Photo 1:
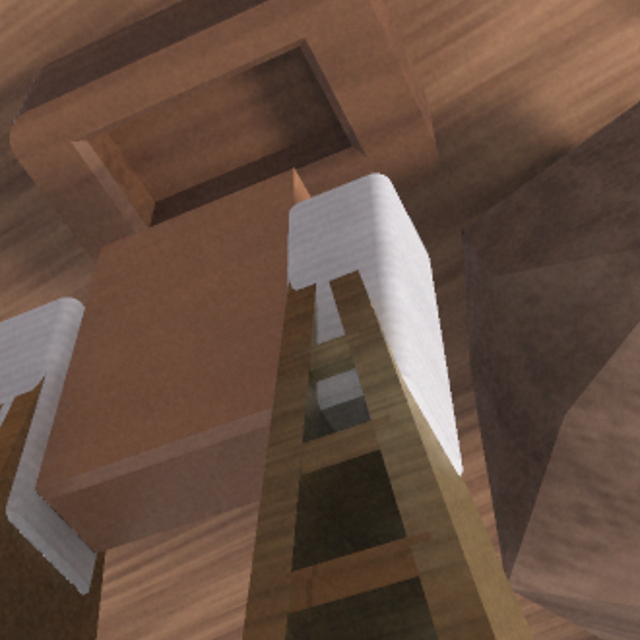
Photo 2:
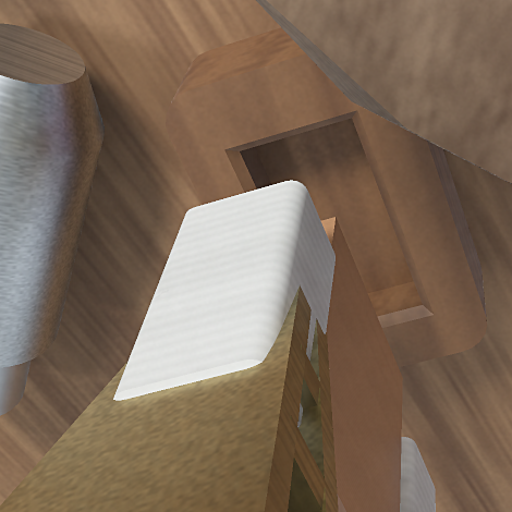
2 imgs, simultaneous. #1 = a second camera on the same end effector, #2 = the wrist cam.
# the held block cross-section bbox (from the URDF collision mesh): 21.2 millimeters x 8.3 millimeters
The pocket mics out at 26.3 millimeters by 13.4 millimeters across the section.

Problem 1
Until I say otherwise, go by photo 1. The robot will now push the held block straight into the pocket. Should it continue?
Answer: Yes. It's lined up and straight, so slide it straight in.
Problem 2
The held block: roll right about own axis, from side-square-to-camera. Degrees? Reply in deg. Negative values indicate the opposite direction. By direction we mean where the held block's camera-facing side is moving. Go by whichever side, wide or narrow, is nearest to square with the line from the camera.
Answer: -34.4
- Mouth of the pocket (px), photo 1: (219, 148)
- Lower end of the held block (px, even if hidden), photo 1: (216, 235)
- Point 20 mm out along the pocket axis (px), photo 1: (204, 256)
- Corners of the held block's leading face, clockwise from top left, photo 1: (113, 245), (290, 172), (321, 226), (148, 293)
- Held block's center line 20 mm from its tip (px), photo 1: (199, 374)
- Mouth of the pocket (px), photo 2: (335, 237)
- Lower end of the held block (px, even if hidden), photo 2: (334, 307)
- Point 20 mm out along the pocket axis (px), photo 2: (321, 338)
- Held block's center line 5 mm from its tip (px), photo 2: (330, 336)
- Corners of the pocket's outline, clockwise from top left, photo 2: (237, 155), (351, 122), (422, 310), (321, 335)
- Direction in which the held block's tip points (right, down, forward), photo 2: [0.00, -0.59, 0.81]
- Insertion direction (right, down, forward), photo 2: [0.00, -0.59, 0.81]
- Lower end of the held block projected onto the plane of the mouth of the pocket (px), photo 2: (343, 232)
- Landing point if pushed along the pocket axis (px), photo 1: (226, 155)
